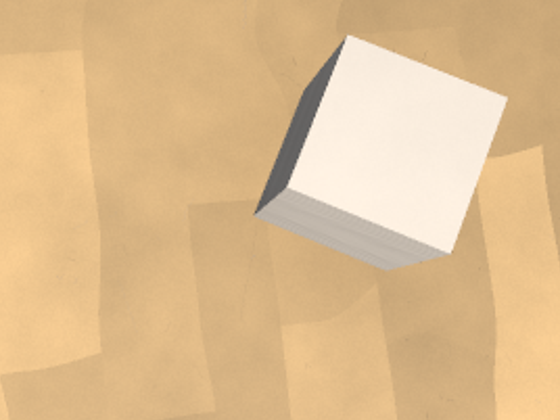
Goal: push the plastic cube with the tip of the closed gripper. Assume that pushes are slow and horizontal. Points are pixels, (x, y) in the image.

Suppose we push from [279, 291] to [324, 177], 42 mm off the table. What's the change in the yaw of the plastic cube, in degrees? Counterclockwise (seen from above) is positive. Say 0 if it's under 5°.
-15
